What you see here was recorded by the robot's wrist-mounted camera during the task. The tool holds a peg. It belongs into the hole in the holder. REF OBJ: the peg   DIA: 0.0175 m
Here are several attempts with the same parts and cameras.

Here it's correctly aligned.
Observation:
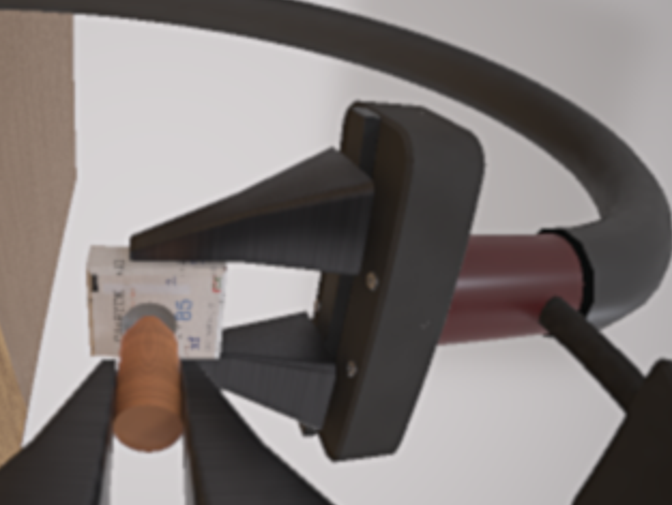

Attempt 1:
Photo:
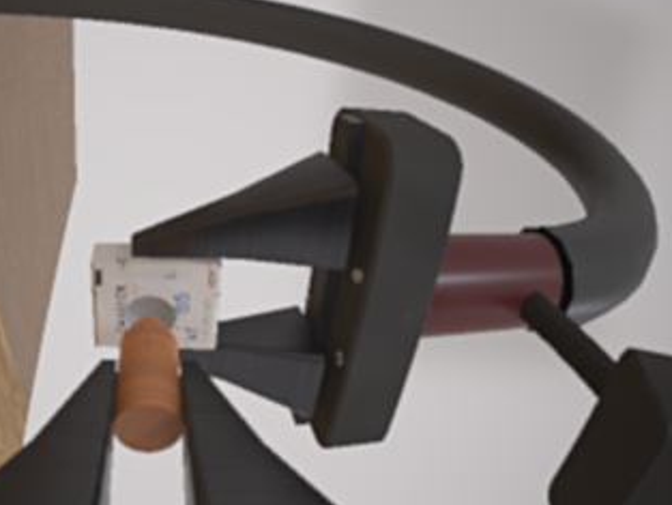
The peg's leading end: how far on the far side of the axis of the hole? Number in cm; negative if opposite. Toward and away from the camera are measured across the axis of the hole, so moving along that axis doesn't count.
-0.51
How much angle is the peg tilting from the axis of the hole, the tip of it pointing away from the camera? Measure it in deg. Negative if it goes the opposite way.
0
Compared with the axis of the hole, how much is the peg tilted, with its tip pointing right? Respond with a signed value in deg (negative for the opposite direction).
0
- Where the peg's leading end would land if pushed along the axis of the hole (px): (149, 305)

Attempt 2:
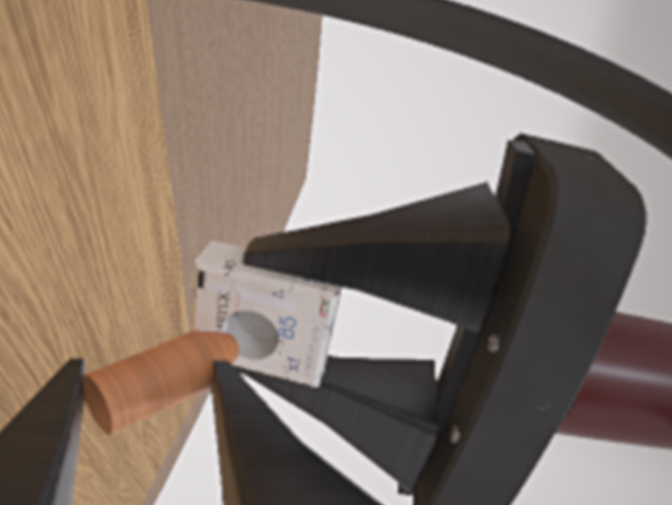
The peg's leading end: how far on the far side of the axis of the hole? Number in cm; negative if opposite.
0.43
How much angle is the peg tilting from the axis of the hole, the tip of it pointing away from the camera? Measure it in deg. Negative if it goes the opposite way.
-12
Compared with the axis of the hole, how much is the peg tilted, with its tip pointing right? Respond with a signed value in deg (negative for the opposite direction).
30
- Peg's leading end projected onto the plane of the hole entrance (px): (234, 339)

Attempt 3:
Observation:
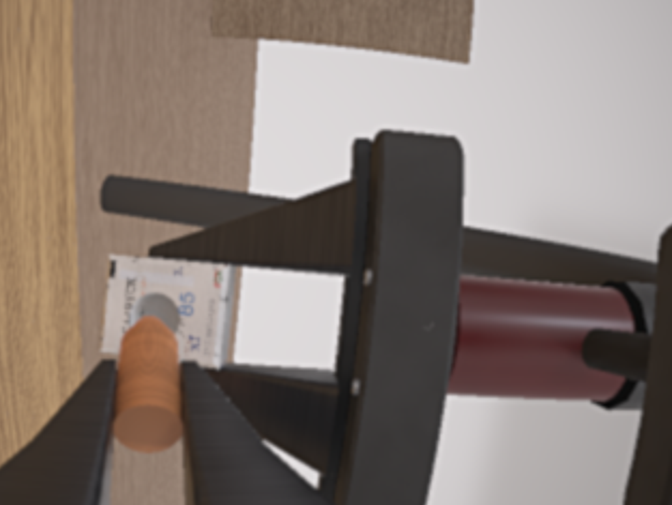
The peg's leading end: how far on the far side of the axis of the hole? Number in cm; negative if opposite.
-0.17
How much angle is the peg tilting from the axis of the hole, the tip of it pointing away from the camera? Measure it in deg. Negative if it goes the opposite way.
10
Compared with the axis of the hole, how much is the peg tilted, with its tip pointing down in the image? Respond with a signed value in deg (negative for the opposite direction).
-34
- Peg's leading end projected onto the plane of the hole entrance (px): (160, 324)

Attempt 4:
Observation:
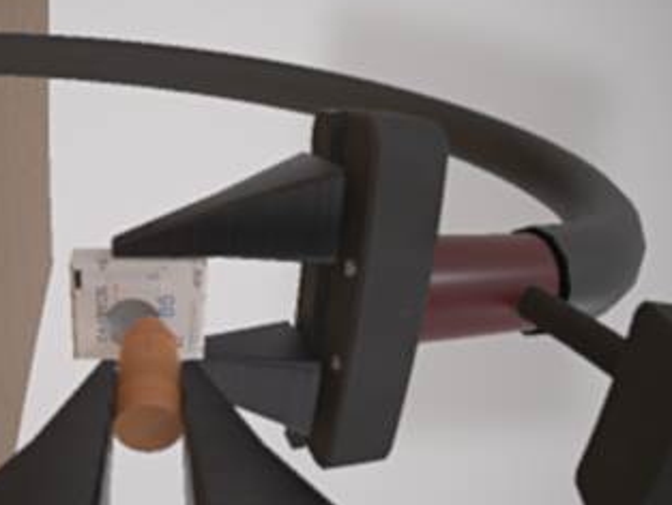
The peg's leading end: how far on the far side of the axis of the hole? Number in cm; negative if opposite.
0.05
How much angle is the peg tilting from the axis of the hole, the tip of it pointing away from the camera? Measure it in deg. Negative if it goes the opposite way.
-9
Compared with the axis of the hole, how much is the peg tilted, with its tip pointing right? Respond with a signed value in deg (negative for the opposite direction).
3
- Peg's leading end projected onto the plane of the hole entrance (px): (149, 324)

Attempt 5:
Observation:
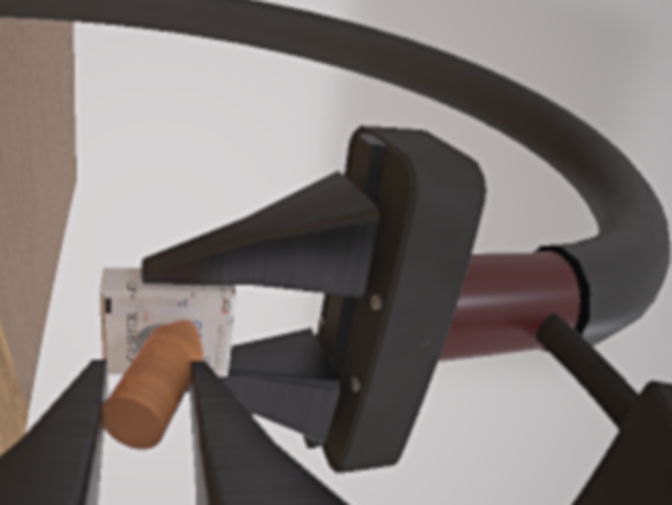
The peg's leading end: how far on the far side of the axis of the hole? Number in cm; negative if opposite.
-0.79
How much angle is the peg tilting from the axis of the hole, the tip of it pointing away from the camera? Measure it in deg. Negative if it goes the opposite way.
3
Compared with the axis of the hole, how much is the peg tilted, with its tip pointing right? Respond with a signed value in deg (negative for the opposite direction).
20
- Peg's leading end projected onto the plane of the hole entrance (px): (185, 325)

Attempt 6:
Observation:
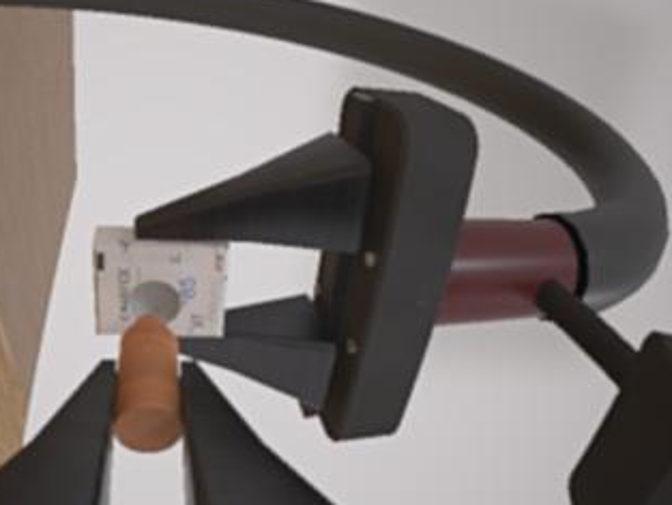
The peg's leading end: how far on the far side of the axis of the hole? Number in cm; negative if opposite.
0.28
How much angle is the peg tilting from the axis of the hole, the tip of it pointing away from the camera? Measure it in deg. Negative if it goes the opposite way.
-2
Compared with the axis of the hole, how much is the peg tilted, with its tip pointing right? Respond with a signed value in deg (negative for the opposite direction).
0
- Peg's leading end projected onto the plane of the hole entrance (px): (148, 311)

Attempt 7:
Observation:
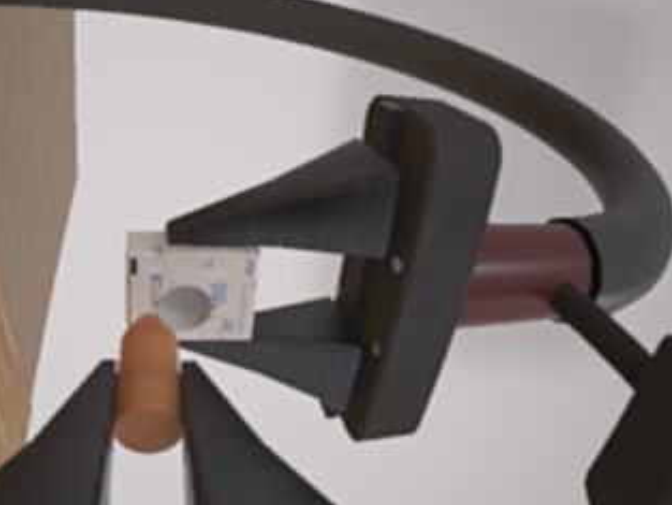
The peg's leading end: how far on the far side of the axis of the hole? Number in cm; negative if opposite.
-0.06
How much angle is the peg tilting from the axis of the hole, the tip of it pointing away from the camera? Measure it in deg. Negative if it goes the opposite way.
-3
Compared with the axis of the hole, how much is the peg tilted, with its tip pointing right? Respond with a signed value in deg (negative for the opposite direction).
0
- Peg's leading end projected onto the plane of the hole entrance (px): (149, 308)
